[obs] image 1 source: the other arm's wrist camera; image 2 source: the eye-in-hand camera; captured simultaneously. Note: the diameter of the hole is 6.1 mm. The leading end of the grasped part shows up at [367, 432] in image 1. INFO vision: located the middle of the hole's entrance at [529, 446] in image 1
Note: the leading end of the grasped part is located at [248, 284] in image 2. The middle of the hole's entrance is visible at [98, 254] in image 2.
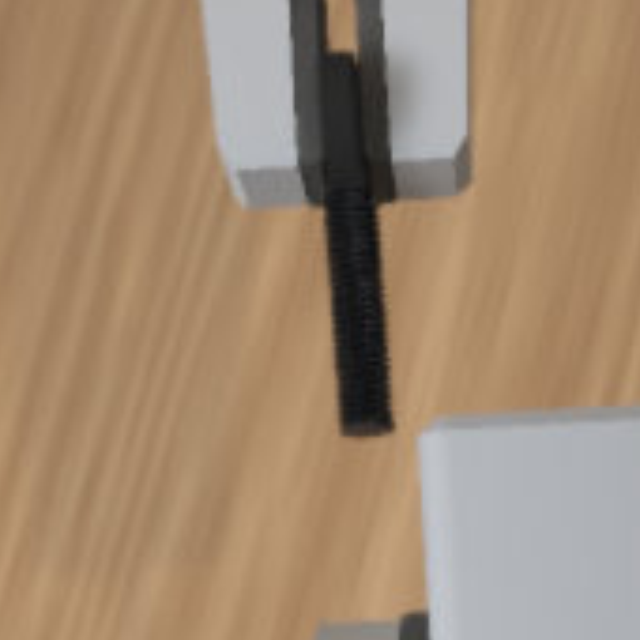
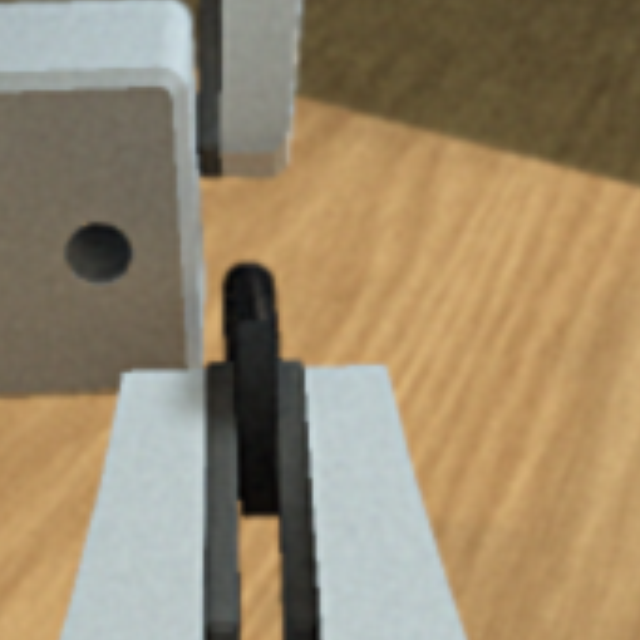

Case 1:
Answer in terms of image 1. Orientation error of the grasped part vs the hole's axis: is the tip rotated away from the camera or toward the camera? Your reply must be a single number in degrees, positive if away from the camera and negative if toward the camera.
-1.3
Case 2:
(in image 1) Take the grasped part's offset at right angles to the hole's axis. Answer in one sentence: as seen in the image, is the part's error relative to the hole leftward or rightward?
Its error is leftward.
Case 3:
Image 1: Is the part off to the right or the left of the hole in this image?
The left
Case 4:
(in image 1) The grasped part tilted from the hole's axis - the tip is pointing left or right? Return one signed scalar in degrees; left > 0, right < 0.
-0.8
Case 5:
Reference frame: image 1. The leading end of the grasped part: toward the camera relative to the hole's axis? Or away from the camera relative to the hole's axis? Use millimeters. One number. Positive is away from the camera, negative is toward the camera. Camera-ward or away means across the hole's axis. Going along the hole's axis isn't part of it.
2.6
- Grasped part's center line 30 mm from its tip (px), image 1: [342, 94]
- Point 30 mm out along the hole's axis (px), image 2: [78, 397]
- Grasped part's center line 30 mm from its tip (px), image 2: [257, 439]
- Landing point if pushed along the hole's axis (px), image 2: [248, 273]
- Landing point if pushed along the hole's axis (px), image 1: [368, 461]
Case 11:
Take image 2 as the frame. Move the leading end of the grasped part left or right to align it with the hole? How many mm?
Left, 13.9 mm
